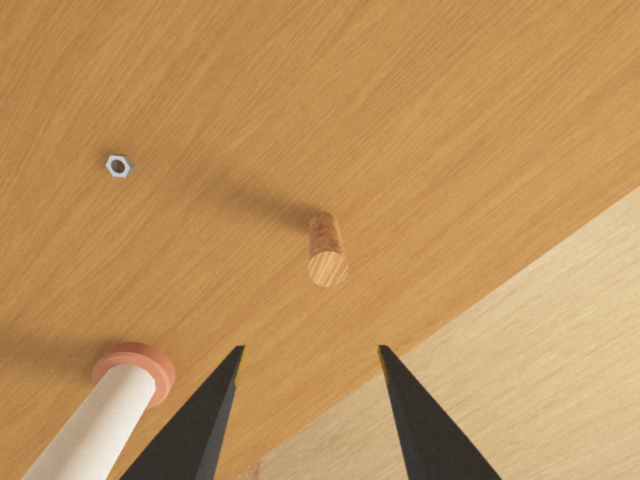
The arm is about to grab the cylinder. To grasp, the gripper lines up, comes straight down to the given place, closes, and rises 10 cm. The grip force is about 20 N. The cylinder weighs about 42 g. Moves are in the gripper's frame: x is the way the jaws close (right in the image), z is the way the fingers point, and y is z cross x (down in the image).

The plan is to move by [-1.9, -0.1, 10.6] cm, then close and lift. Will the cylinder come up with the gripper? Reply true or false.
false

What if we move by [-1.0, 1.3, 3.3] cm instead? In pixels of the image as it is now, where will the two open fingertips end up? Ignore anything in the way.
[242, 327] and [349, 327]

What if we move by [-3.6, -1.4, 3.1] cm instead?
[191, 292] and [307, 292]
